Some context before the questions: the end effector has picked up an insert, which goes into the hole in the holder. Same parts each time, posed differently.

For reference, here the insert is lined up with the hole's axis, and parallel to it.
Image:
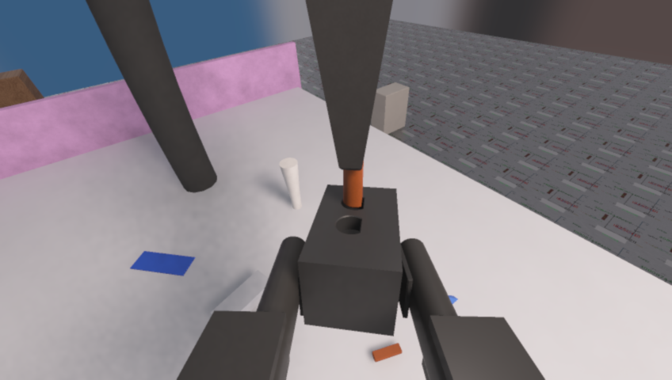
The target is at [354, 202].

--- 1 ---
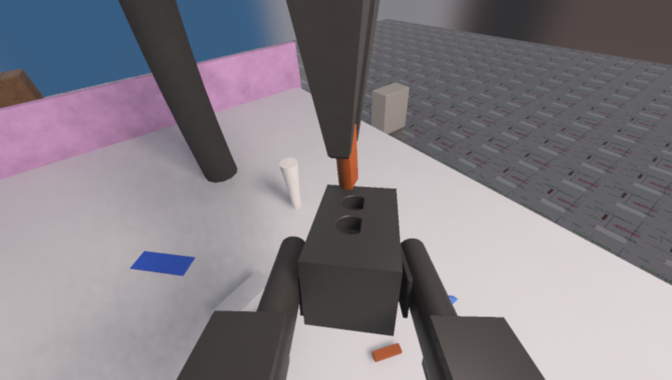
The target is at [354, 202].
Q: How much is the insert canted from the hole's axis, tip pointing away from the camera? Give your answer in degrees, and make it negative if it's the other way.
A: +13

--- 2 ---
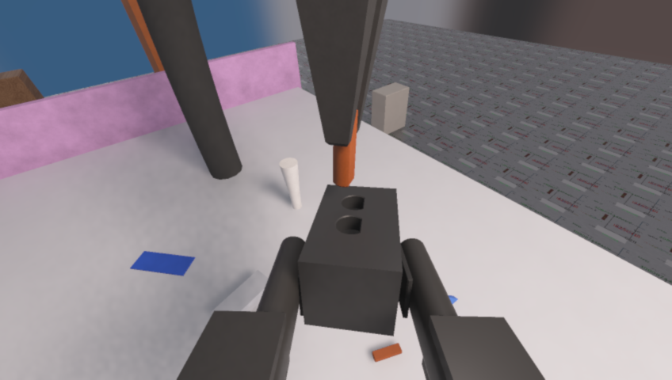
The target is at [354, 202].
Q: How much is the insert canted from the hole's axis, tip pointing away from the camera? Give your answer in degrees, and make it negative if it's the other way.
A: 0

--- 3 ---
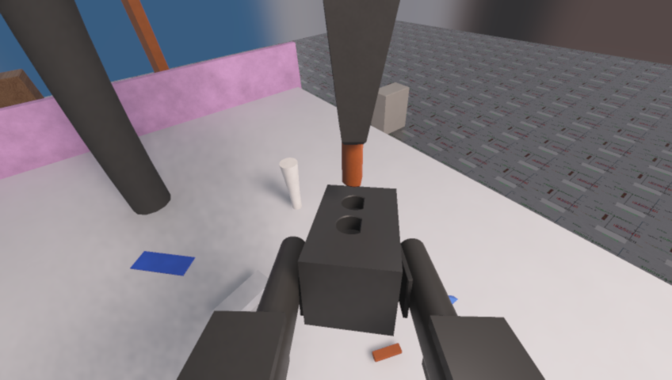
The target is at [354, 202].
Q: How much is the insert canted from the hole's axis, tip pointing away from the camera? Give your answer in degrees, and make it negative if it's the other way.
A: -1

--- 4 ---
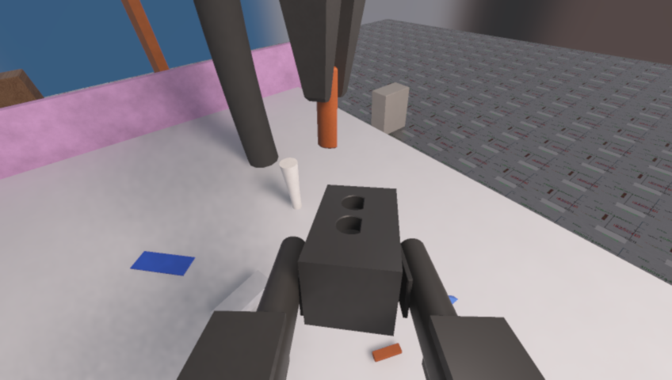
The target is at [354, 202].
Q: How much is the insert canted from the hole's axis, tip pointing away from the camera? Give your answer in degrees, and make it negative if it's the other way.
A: -2

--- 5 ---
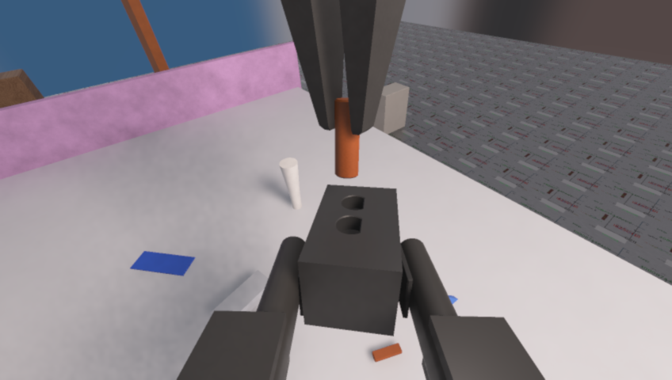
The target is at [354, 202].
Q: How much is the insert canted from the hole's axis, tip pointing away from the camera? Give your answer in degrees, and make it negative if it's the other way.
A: -5

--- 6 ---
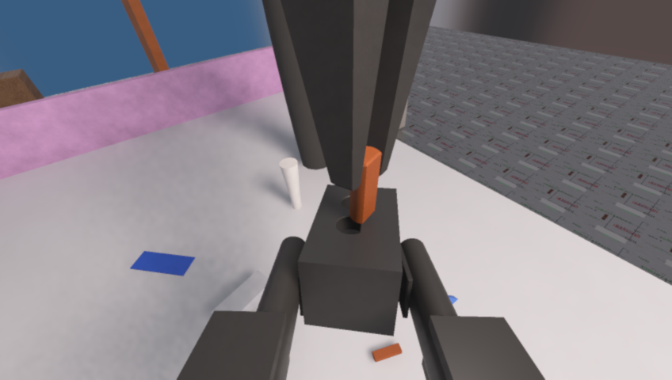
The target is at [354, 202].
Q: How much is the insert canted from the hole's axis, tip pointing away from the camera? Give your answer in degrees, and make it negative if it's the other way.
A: +17
